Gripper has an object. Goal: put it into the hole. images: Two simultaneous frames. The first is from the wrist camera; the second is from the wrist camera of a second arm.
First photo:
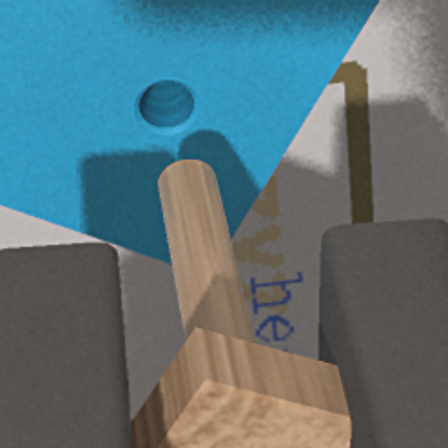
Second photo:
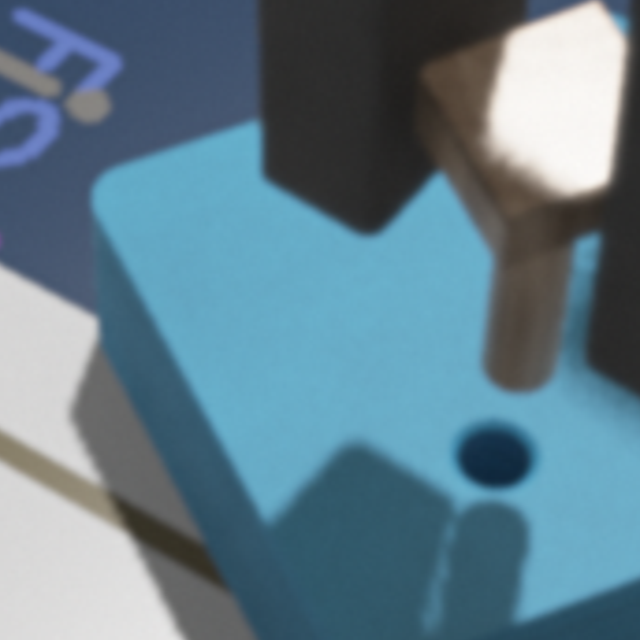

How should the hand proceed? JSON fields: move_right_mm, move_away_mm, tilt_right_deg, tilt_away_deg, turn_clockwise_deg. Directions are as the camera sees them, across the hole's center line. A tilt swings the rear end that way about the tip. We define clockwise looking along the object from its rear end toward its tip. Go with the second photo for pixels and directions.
{"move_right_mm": -0.8, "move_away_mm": 0.5, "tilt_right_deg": 0, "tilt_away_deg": 6, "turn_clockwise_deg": 0}
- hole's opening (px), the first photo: x=167, y=108
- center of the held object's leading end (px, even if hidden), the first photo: x=186, y=178
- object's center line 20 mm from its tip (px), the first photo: x=217, y=327
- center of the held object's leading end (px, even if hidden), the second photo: x=518, y=365
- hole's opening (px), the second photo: x=494, y=455
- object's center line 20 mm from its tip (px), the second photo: x=537, y=223
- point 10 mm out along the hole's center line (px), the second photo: x=504, y=383
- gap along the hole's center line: 13.3 mm
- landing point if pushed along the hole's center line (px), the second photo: x=504, y=461
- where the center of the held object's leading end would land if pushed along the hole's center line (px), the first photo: x=175, y=107
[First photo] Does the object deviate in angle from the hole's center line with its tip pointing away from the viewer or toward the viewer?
toward
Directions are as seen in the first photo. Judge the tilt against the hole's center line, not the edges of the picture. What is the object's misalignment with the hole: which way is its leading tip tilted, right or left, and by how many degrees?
Left, 2 degrees
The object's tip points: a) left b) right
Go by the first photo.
a
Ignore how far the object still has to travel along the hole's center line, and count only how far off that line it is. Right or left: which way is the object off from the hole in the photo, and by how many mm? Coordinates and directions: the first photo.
Right, 1.0 mm
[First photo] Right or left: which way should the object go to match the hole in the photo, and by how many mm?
Left, 1.0 mm
